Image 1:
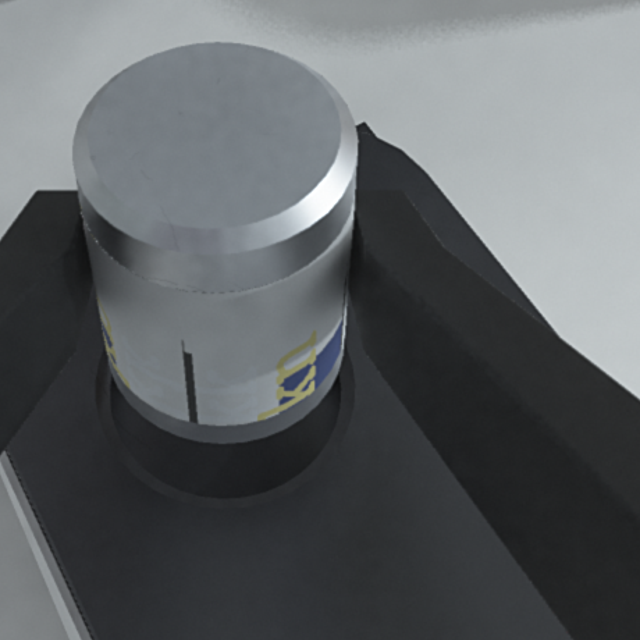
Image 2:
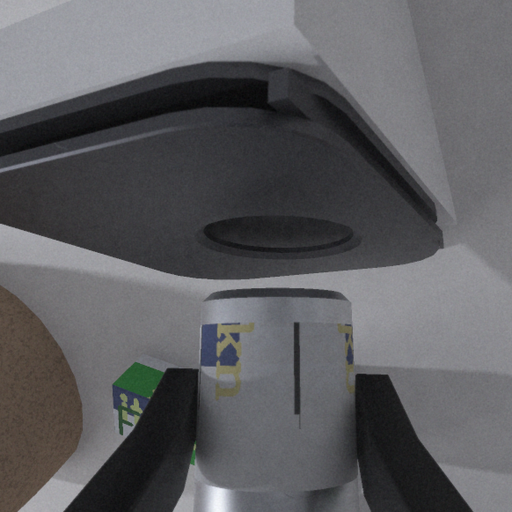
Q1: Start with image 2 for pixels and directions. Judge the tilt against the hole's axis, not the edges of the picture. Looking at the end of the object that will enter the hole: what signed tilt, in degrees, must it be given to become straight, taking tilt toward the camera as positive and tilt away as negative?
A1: -4°
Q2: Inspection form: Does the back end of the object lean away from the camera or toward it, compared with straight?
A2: The back end leans 4° away from the camera.
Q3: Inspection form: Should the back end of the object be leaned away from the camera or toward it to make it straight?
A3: The back end should be leaned 4° toward the camera.
